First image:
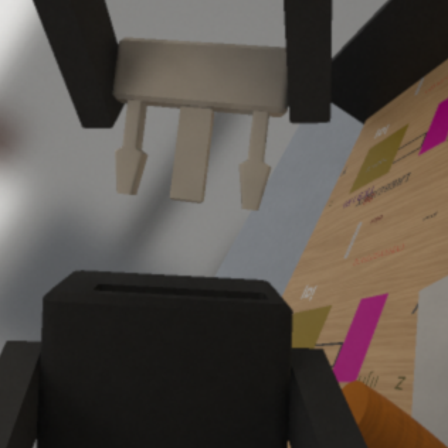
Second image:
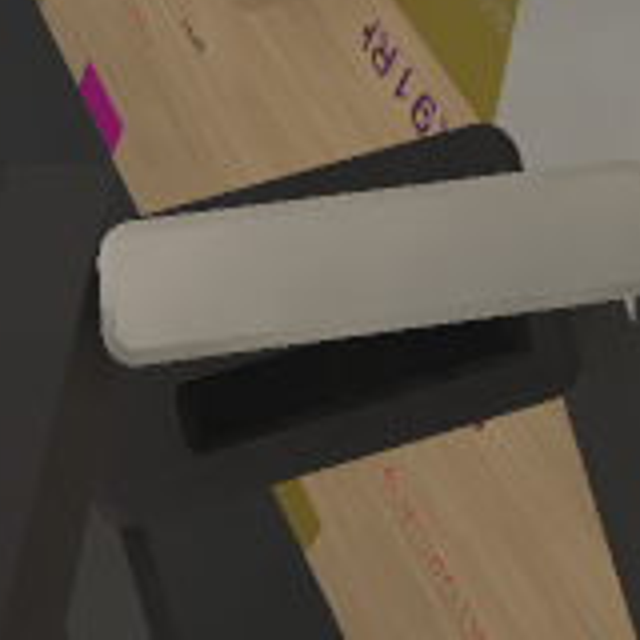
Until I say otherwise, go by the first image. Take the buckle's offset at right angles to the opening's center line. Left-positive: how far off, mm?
-0.7 mm

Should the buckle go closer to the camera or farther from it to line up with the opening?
Closer

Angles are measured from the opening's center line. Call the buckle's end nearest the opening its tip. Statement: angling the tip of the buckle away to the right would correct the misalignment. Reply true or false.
true
